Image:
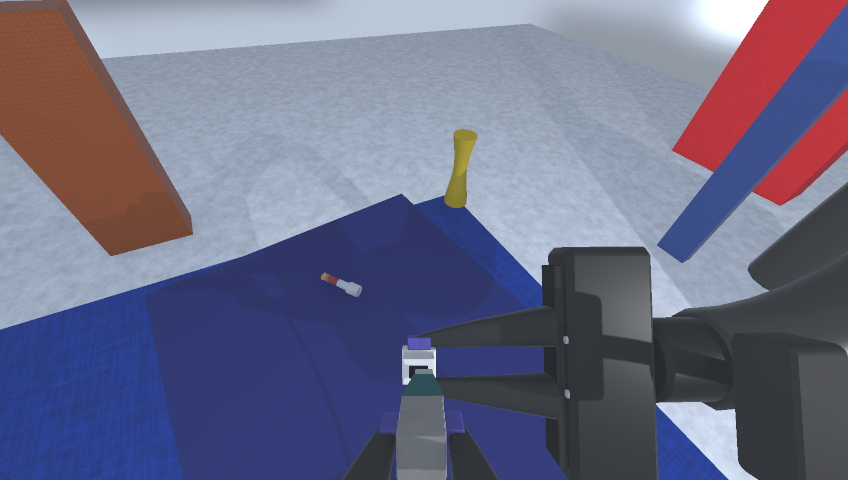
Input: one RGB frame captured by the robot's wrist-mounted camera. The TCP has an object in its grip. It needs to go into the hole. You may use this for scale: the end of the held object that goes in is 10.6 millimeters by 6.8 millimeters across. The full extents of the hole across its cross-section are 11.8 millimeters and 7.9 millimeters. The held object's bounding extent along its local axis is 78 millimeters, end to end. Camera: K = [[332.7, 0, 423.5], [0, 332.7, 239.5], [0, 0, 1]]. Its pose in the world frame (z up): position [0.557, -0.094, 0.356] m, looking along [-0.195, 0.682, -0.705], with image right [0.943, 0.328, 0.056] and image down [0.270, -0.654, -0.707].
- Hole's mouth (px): (418, 371)
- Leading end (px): (424, 374)
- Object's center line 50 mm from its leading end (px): (422, 418)
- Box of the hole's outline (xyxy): [408, 365, 427, 378]
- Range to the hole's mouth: 22.1 cm
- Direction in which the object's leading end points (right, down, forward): [0.01, -0.01, 1.00]
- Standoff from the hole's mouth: 2.0 mm
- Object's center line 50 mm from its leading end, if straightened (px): (422, 413)
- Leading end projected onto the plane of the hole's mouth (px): (424, 372)

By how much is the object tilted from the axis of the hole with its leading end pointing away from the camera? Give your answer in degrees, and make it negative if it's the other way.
-3

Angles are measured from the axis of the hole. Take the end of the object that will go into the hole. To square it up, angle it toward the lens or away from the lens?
Away from the lens

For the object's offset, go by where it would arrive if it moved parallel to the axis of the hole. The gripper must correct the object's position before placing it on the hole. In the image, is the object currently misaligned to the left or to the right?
To the right

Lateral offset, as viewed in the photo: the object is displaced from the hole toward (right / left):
Right

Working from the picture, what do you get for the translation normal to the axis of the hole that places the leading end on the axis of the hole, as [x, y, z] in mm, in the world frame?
[-3.5, -0.8, 0.1]

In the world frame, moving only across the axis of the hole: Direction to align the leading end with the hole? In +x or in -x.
-x

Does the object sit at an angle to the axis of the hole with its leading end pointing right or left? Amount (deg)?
0 degrees

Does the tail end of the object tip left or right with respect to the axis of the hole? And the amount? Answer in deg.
0 degrees

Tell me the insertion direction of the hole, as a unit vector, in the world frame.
[-0.17, 0.66, -0.73]

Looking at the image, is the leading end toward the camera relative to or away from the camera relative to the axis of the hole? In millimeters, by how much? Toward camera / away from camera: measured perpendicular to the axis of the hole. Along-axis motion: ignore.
Away, 0.3 mm
